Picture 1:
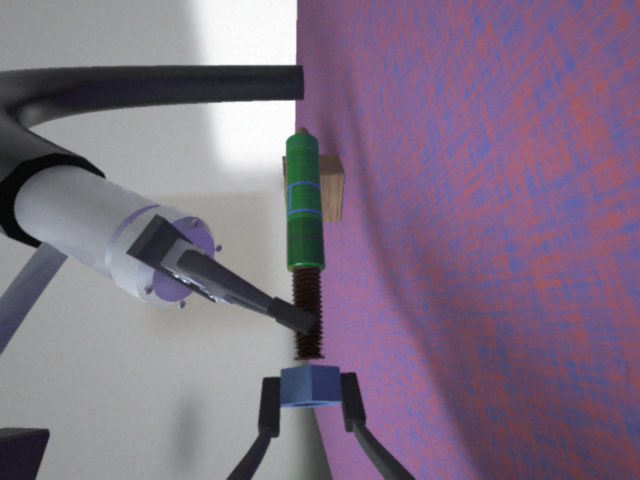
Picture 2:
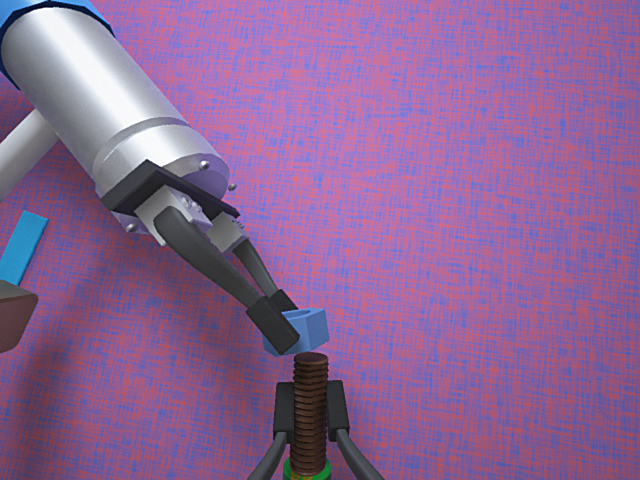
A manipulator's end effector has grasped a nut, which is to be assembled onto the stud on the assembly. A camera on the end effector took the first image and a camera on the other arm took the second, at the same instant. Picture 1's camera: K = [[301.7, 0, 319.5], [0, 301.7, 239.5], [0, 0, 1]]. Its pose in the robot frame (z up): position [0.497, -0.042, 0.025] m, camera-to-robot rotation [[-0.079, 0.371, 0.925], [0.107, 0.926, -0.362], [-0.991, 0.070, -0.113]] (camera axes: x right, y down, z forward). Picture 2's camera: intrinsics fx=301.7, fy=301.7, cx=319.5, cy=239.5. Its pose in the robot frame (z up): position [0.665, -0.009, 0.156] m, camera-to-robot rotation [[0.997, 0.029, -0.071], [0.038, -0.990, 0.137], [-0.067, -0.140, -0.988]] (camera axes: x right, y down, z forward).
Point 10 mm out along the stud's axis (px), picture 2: [312, 333]
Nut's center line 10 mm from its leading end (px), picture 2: [293, 322]
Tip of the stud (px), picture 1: [309, 359]
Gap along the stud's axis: 5 mm
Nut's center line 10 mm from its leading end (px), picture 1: [310, 395]
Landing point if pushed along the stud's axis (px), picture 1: [309, 359]
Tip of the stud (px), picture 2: [311, 356]
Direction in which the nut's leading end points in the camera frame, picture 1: [-0.05, -0.84, 0.54]
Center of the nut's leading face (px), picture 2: [296, 345]
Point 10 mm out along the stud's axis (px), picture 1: [310, 382]
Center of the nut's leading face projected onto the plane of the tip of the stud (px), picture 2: [296, 356]
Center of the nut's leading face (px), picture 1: [309, 370]
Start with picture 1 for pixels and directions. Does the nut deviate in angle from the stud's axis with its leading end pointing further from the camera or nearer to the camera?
Further
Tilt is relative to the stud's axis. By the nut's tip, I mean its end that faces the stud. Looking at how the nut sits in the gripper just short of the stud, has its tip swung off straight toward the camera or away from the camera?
Its tip has swung 11.3° away from the camera.
